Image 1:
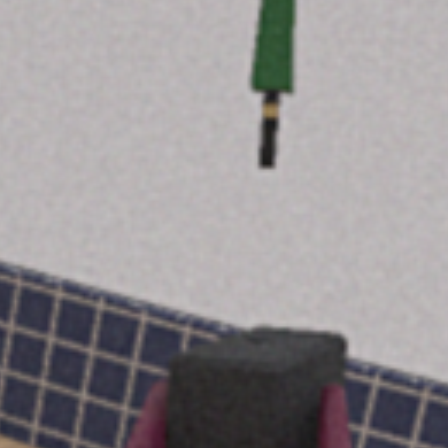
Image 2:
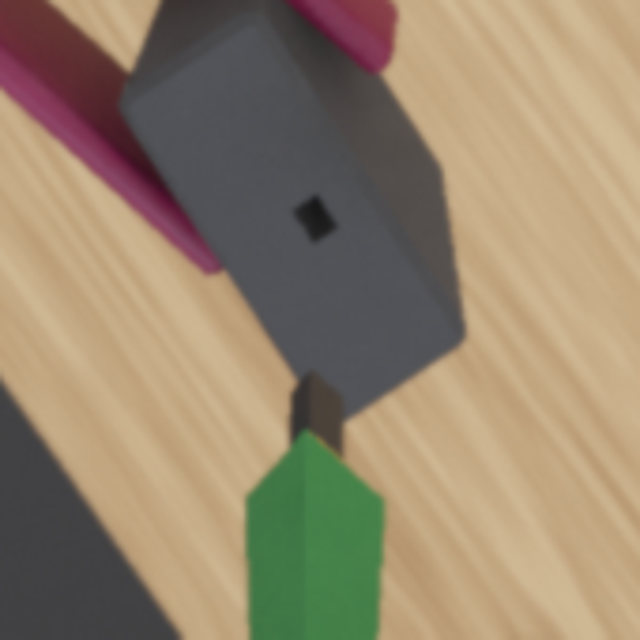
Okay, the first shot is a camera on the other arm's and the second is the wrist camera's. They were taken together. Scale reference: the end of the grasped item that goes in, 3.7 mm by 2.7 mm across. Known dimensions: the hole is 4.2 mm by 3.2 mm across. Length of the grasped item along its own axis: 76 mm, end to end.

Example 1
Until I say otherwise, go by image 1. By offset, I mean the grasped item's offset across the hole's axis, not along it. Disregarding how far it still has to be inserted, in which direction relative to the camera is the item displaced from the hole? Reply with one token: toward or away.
away

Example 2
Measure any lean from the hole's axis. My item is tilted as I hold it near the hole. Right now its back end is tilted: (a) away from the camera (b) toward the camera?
a

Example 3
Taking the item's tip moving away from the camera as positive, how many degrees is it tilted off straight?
-2°
